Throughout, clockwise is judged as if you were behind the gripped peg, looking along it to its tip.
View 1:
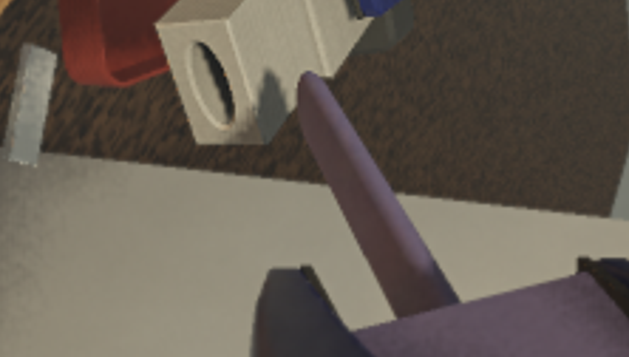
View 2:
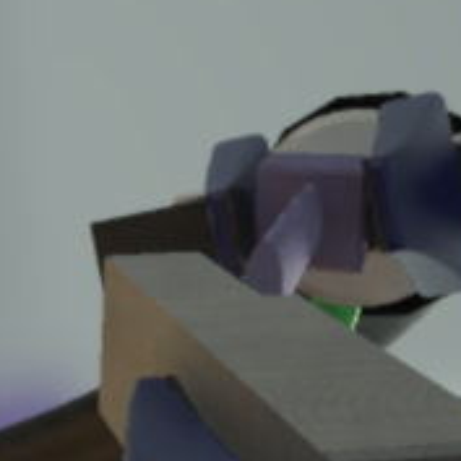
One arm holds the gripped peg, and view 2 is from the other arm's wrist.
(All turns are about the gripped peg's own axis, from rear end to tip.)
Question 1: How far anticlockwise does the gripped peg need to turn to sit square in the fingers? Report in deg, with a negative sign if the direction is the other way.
-15.9

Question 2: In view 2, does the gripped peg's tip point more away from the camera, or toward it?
toward

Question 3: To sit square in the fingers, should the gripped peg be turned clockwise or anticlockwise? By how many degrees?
clockwise, 15.9 degrees
